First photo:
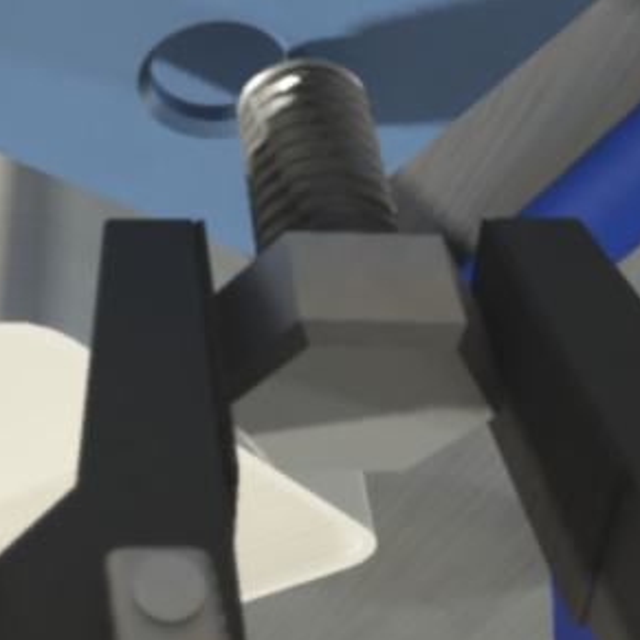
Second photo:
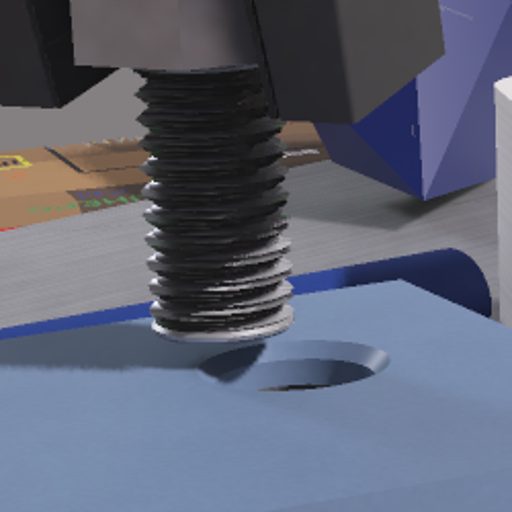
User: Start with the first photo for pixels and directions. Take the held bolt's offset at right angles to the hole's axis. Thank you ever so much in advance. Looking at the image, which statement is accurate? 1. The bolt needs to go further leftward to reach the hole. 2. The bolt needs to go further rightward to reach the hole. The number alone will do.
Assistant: 1
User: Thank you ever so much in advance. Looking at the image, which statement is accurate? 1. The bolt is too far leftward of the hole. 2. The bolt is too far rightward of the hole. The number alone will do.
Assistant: 2
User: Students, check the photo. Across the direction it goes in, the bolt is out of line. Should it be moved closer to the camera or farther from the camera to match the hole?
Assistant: Closer
